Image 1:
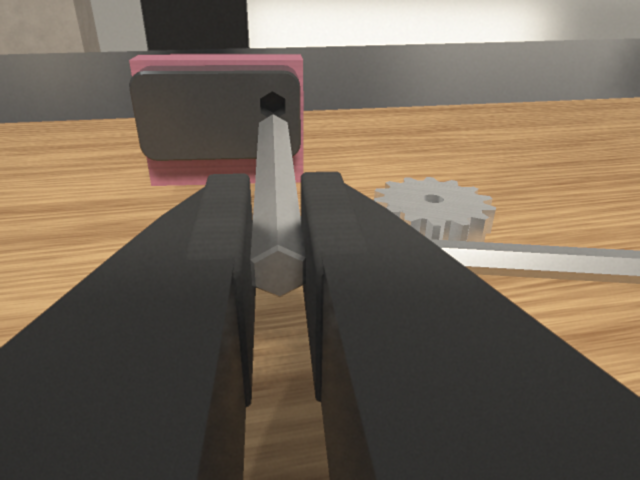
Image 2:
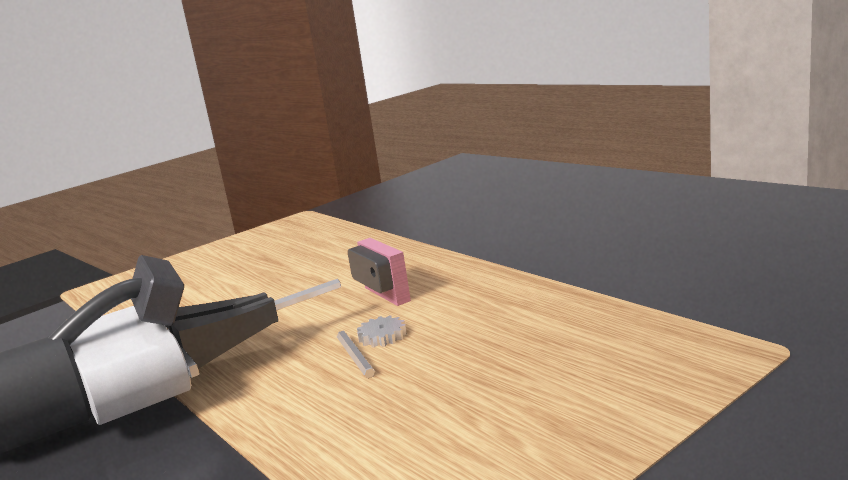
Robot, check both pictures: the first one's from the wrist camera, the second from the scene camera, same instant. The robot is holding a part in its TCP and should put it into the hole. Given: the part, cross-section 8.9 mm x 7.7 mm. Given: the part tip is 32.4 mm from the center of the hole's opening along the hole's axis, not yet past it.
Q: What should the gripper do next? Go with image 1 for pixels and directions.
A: Move the part 0.8 mm toward the bottom of the picture. Then guide it straight in.
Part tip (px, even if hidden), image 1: [273, 130]
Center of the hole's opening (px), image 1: [272, 105]
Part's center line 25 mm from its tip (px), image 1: [274, 160]
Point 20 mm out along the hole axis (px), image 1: [273, 121]
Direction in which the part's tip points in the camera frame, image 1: [-0.10, -0.48, 0.87]
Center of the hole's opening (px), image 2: [372, 272]
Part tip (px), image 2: [338, 283]
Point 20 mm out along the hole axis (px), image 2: [352, 279]
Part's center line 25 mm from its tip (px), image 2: [311, 292]
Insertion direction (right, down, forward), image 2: [0.83, -0.29, 0.47]
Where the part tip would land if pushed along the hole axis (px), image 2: [372, 271]
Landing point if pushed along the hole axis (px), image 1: [272, 103]
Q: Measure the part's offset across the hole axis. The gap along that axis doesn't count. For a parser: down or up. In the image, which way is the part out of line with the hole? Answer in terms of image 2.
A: up
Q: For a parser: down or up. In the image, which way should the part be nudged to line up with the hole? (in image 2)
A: down
